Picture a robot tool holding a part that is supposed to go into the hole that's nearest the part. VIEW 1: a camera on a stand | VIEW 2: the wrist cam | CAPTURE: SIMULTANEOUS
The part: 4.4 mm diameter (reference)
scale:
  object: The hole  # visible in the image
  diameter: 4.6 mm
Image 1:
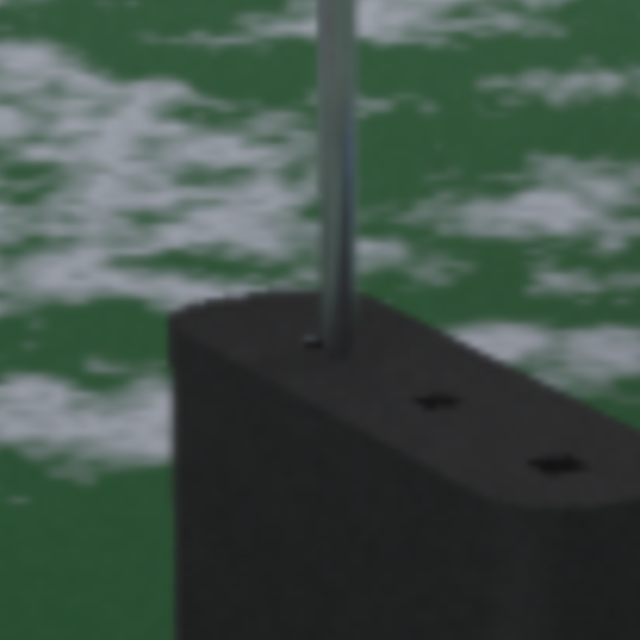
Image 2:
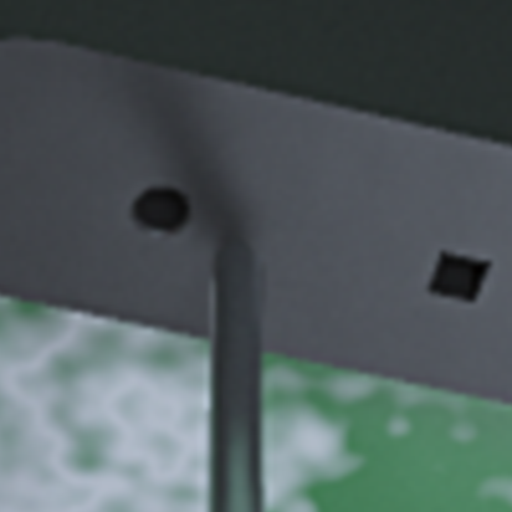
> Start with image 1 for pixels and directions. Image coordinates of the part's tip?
(338, 358)

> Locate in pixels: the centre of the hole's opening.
(323, 342)

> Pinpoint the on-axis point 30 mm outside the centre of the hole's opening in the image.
(321, 78)

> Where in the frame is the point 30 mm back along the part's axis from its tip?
(337, 91)

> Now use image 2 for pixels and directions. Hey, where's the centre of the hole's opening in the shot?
(161, 212)

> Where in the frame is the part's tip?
(237, 248)

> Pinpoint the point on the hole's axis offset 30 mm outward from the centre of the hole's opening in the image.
(153, 438)

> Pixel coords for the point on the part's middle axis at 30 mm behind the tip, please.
(236, 473)

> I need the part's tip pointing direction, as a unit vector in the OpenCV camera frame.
[0.01, -0.56, 0.83]

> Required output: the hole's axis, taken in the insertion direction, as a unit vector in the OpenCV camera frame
[0.00, -0.57, 0.82]

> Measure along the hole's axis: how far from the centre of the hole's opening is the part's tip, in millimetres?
0 mm

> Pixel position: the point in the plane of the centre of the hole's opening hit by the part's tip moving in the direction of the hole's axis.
(237, 247)

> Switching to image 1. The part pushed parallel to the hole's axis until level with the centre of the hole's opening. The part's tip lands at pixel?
(338, 360)

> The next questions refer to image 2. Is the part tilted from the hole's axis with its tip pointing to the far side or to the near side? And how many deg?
Far side, 0.8 deg

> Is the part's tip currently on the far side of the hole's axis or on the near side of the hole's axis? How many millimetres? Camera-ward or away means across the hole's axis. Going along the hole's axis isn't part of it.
Far side, 4 mm

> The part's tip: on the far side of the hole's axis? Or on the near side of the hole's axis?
Far side
